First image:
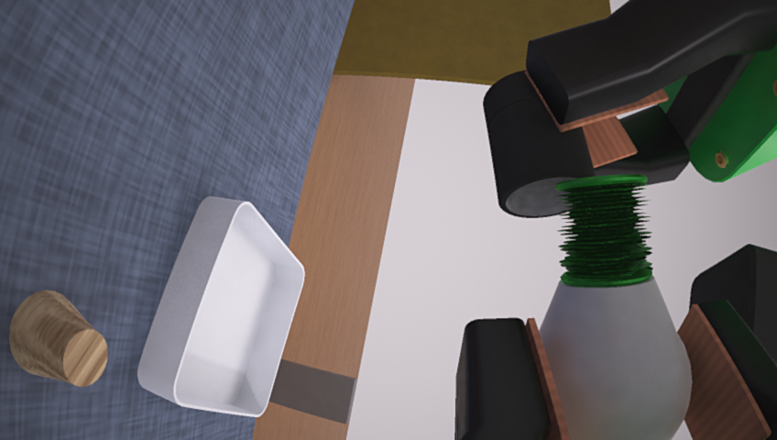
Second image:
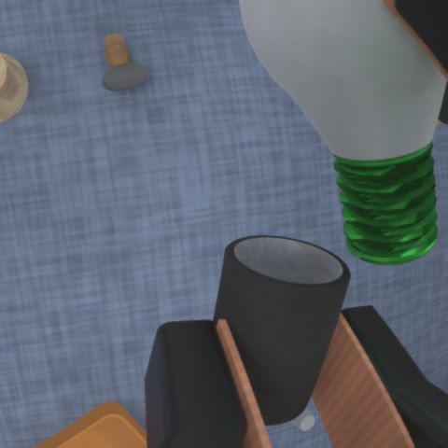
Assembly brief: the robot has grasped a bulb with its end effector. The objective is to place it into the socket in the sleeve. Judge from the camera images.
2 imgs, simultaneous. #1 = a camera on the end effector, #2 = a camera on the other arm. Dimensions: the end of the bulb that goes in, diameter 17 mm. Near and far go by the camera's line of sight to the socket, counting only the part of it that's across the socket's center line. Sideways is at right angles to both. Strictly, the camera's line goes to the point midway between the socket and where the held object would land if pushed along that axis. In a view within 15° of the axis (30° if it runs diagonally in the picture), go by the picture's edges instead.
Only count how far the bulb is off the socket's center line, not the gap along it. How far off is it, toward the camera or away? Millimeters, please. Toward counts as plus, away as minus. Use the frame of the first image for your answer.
+15 mm

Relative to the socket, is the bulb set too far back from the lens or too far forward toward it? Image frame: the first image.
Too far forward toward the lens, 15 mm.

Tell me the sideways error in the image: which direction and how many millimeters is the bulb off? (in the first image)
Right, 11 mm

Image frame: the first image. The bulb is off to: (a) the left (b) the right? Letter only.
b

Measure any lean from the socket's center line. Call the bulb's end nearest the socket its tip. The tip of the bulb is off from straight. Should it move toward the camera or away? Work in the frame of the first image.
away

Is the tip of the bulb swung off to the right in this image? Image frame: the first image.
Yes.

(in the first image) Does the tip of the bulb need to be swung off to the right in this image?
No.

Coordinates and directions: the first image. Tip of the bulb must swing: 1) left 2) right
1
